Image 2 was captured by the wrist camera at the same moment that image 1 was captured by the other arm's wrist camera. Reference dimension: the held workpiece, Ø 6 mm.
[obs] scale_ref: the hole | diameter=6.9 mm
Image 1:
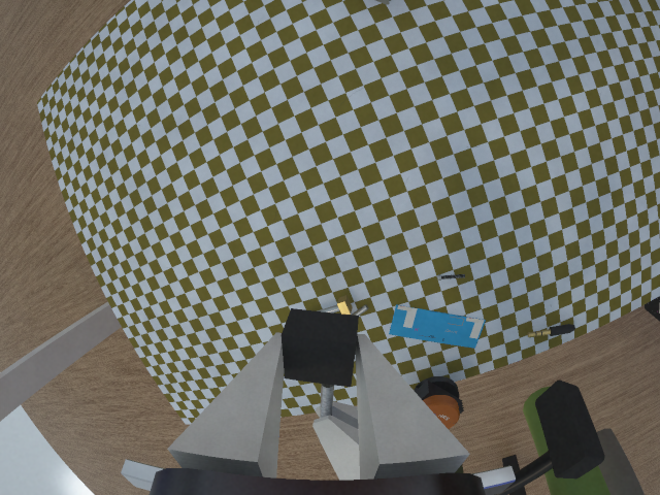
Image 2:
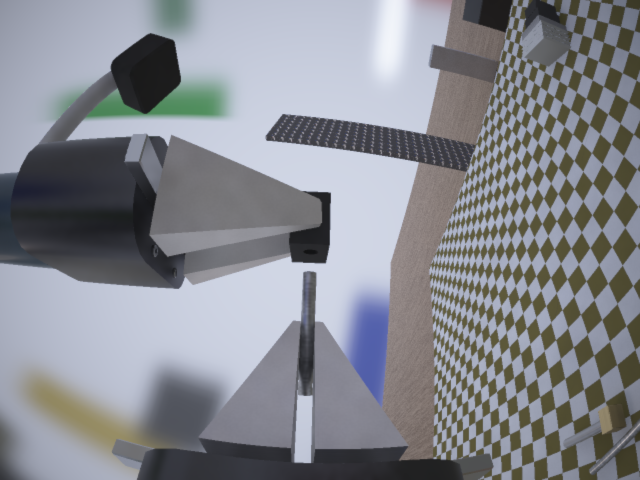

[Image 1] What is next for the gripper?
It's lined up and straight, so guide it straight in.
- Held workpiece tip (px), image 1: (327, 382)
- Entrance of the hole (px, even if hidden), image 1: (328, 368)
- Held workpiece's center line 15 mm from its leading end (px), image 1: (326, 402)
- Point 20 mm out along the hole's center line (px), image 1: (327, 396)
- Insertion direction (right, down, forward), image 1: [0.03, -0.90, -0.44]
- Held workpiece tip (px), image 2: (309, 272)
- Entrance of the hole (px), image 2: (310, 252)
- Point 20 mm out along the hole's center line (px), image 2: (308, 296)
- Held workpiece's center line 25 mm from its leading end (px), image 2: (307, 330)
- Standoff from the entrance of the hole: 10 mm
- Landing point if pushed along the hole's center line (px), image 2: (310, 252)
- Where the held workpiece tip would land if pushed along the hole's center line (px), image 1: (328, 368)

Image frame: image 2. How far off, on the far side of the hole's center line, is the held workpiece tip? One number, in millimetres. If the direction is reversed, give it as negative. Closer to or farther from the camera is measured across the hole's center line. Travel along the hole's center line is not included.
0
